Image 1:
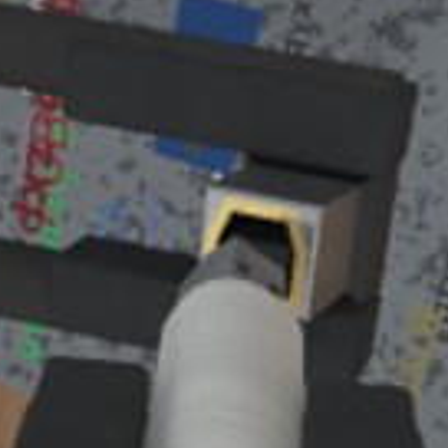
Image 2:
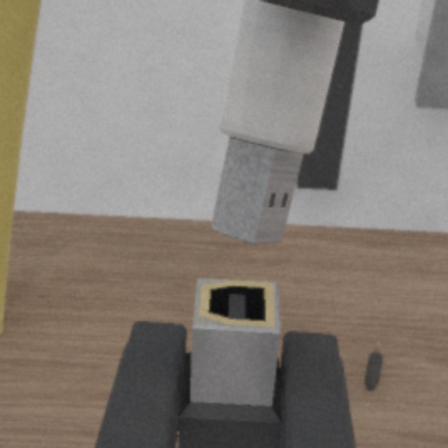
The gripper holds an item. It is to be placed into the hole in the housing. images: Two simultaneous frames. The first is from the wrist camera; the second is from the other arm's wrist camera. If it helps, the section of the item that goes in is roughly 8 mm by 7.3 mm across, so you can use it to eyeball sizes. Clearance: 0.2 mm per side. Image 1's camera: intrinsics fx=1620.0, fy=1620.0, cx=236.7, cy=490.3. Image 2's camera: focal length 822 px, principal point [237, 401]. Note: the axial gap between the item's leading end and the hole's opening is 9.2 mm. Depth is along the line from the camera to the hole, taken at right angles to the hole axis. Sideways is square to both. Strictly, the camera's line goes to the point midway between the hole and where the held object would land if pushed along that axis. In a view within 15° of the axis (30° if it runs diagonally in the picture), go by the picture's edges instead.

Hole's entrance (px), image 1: [255, 253]
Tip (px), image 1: [237, 281]
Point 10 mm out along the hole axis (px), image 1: [217, 276]
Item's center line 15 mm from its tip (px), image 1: [231, 355]
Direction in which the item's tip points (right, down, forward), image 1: [0.04, -0.53, 0.84]
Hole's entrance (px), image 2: [237, 302]
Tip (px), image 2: [244, 236]
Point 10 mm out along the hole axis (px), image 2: [241, 237]
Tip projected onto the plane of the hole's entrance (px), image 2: [240, 295]
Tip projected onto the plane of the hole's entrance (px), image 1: [271, 260]
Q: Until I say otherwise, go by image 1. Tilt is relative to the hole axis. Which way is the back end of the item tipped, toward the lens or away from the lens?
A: Toward the lens
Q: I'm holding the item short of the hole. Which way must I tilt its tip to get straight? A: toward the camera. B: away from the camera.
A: A
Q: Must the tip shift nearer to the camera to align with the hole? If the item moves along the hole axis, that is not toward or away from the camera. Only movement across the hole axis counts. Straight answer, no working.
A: No
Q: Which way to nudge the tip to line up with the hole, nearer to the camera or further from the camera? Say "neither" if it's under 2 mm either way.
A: neither
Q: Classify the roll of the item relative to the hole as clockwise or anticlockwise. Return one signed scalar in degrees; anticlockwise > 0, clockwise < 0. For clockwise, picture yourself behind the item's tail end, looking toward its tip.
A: -31.7
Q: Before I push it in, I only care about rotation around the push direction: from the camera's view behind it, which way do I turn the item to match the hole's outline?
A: Counterclockwise
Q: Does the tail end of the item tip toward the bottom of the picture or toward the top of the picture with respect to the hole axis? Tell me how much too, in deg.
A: Down, 19.8 degrees
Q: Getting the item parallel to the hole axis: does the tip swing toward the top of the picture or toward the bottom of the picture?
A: Down
